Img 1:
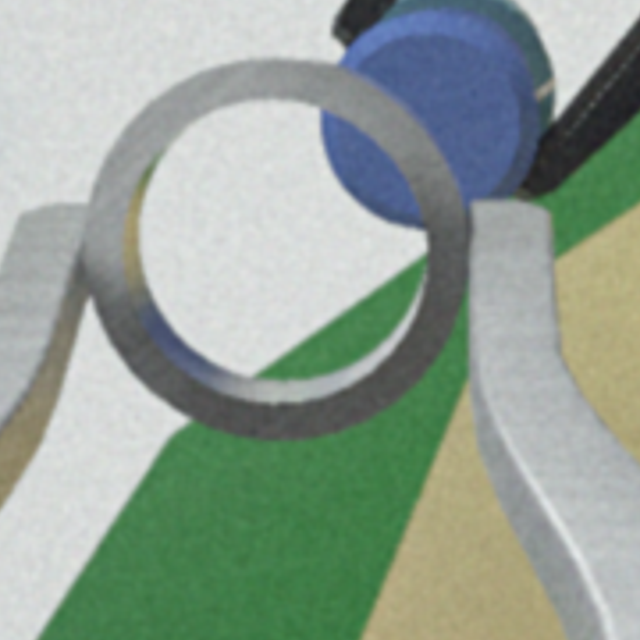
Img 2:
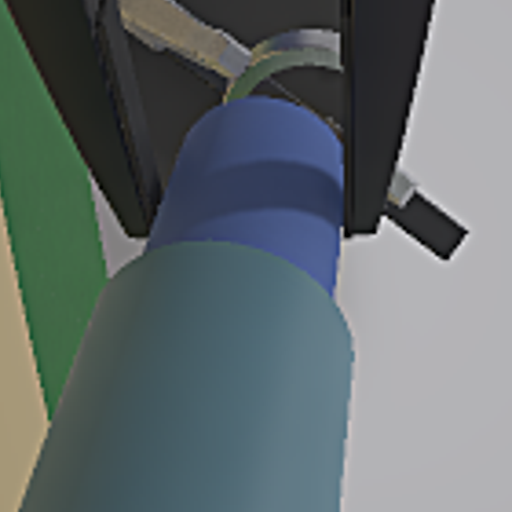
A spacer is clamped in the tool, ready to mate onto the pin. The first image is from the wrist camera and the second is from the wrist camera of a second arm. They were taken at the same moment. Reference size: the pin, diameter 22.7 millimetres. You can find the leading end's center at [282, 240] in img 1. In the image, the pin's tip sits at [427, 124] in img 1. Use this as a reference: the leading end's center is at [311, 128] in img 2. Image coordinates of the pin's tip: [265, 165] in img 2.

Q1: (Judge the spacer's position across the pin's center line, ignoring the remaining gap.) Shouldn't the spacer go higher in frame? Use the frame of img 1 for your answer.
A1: Yes
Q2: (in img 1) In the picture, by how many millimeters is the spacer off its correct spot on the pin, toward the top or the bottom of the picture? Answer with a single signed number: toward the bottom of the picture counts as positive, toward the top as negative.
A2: +6 mm
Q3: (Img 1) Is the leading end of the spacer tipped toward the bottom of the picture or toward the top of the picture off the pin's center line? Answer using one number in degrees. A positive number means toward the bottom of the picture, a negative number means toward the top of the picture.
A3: 1
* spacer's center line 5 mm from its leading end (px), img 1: [274, 252]
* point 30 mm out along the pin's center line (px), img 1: [404, 163]
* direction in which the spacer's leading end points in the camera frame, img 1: [0.00, -0.21, 0.98]
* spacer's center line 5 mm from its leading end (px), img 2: [313, 113]
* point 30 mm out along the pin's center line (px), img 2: [289, 67]
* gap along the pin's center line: 31 mm
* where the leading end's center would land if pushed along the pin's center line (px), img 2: [291, 235]
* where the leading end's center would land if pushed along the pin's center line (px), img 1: [332, 185]
